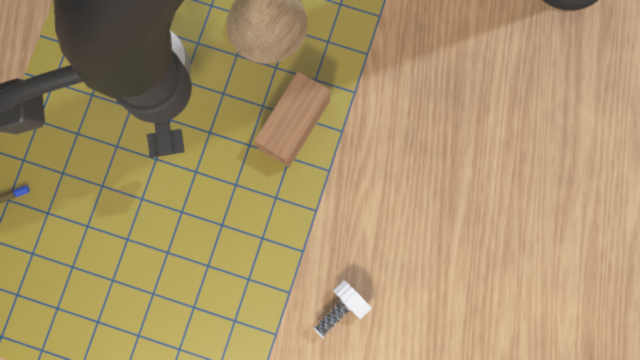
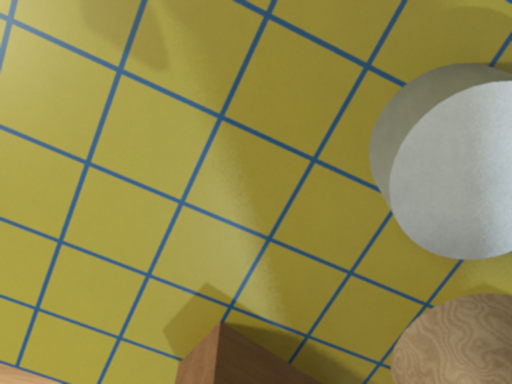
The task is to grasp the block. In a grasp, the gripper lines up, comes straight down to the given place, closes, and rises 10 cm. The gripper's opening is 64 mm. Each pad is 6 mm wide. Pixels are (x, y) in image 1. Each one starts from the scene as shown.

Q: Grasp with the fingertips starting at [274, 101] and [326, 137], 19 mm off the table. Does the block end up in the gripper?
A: Yes.

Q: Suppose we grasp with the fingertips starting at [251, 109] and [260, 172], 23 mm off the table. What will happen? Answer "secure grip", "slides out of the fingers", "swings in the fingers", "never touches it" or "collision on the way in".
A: slides out of the fingers

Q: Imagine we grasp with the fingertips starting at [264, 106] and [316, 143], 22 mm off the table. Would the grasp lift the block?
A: Yes.

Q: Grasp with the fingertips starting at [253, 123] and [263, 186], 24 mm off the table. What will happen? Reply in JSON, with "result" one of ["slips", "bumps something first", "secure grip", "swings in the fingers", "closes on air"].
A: {"result": "slips"}

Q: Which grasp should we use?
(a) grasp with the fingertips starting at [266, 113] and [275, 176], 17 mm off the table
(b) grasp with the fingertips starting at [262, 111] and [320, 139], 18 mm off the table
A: (b)

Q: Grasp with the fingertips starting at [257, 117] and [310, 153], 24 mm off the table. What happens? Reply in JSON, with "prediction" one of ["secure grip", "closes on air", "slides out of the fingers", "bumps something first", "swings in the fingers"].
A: {"prediction": "secure grip"}

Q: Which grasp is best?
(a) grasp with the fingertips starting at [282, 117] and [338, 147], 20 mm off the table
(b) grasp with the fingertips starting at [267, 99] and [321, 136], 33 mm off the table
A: (b)

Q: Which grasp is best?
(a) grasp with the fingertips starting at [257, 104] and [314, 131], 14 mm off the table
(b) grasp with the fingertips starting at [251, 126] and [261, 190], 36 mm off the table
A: (a)
